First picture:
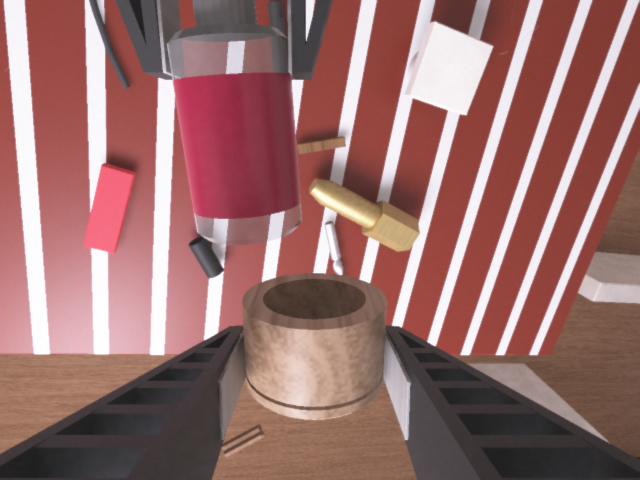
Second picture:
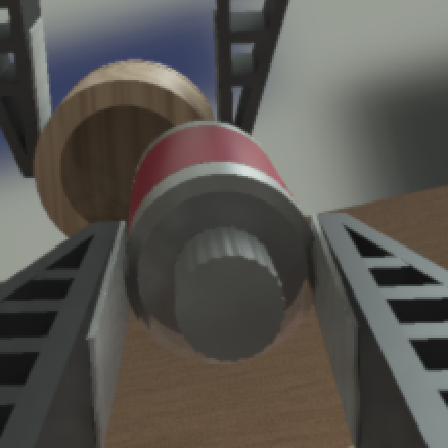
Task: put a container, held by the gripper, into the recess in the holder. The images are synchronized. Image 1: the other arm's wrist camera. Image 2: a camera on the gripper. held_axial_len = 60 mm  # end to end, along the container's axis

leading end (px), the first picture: (251, 230)
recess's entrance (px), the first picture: (314, 296)
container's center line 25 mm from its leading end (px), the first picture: (239, 135)
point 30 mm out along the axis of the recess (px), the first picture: (314, 192)
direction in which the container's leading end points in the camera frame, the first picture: [0.06, 0.94, 0.33]
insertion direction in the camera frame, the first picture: [0.00, 0.96, 0.27]
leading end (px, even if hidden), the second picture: (203, 188)
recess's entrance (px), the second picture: (126, 170)
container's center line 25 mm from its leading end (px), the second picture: (212, 226)
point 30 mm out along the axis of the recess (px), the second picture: (111, 218)
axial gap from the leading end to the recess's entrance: 20.0 mm
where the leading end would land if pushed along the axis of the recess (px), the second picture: (204, 160)
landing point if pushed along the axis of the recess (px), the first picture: (253, 299)
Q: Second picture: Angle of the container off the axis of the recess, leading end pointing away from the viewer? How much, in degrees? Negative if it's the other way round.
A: 4
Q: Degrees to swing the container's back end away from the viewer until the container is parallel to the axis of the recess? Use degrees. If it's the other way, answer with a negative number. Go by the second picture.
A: 4
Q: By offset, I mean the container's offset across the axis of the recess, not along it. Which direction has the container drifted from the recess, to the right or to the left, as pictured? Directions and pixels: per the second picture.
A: It has drifted to the right.
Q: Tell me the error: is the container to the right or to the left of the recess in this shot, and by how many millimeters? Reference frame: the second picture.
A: To the right, 16.4 millimeters
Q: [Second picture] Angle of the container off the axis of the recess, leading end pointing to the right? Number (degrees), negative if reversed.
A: -3
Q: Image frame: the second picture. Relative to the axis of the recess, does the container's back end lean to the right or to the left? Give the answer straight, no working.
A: right
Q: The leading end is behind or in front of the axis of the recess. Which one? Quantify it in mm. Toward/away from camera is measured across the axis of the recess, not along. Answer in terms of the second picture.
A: 5.3 mm in front
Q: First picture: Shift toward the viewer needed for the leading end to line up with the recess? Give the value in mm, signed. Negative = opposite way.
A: -0.4
